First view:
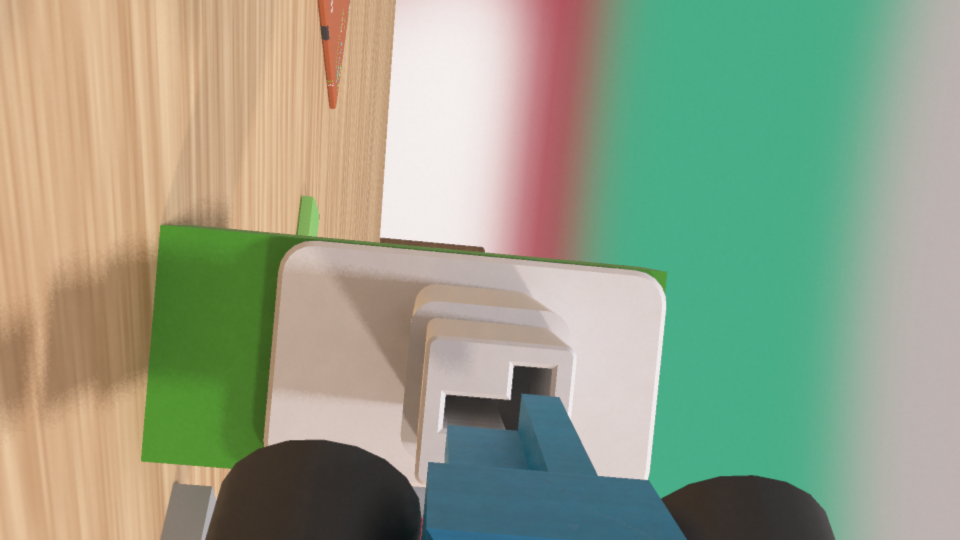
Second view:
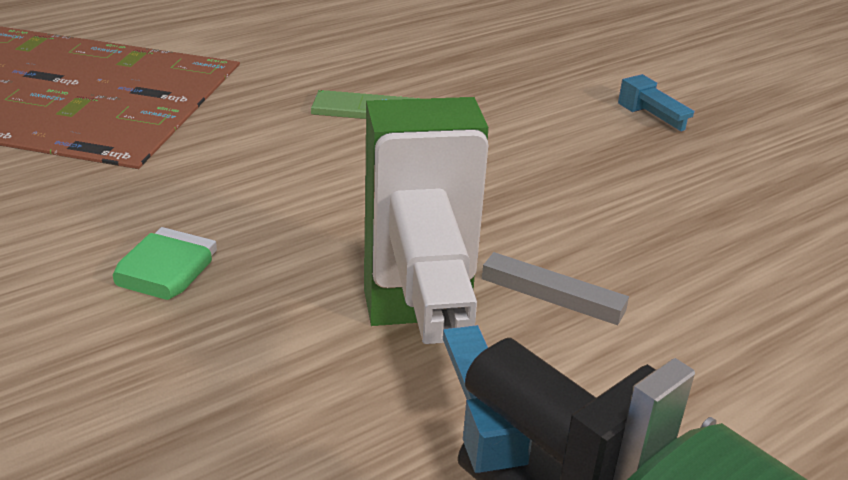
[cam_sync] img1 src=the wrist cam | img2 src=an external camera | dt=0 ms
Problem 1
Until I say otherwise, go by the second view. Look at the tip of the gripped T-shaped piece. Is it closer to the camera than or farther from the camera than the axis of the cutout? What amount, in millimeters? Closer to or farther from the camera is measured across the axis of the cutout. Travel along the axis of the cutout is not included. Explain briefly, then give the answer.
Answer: Leading end at (459, 339), cutout at (449, 323)
Gap along the axis ≈ 7.6 mm
Pushed straight in, it lands at (453, 322)
Its miss has a component of 0.9 px farther from the camera
Scale that way ≈ 2.6 px/mm
Offset = 0.9 / 2.6 = 0.3 mm
Final answer: farther, 0.3 mm

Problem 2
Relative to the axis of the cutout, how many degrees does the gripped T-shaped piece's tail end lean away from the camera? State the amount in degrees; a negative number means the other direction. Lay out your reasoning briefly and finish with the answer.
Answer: If it were straight, the gripped T-shaped piece would be seen about 43° from end-on
It's seen about 44° from end-on
Its tail end leans 44 - 43 = 1° farther from the camera, so its leading end points closer to the camera
Final answer: 1

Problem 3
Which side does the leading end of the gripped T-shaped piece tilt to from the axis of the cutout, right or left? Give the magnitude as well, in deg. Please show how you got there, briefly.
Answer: Leading end at (459, 339)
30 mm back along its center line: (490, 414)
If it were straight, that would be at (481, 415)
The difference has a component of 8.4 px right
At about 3.86 px/mm, that's 8.4 / 3.86 = 2.2 mm
Its tail end leans asin(2.2 / 30) = 4° that way, so its leading end points left
Final answer: left, 4°

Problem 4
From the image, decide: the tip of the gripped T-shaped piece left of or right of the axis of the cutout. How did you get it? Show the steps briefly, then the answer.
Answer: Leading end at (459, 339), cutout at (449, 323)
Gap along the axis ≈ 7.6 mm
Pushed straight in, it lands at (453, 322)
Its miss has a component of 4.0 px right
Scale that way ≈ 3.45 px/mm
Offset = 4.0 / 3.45 = 1.2 mm
Final answer: right
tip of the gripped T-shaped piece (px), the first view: (499, 443)
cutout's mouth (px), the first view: (496, 416)
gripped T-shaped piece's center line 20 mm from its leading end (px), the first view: (515, 519)
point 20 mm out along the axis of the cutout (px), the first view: (511, 461)
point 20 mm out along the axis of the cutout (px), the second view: (463, 369)
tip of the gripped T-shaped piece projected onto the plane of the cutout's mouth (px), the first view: (494, 428)
